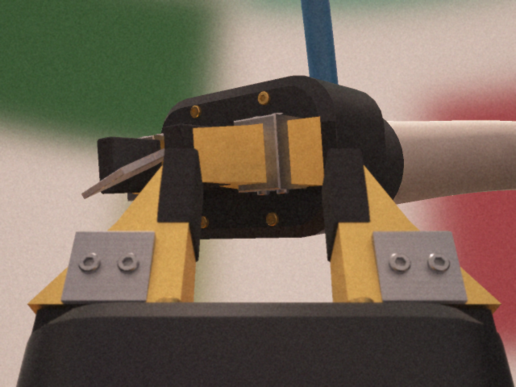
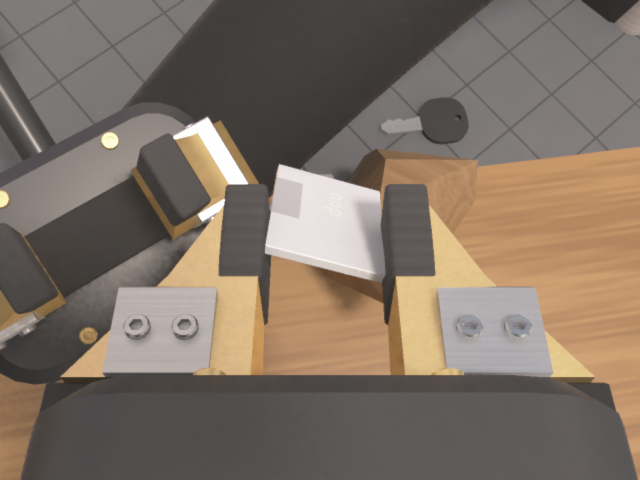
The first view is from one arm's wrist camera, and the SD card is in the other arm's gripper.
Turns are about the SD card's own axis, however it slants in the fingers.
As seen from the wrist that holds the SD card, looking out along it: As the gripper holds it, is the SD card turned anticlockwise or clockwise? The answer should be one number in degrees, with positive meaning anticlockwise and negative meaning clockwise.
-16
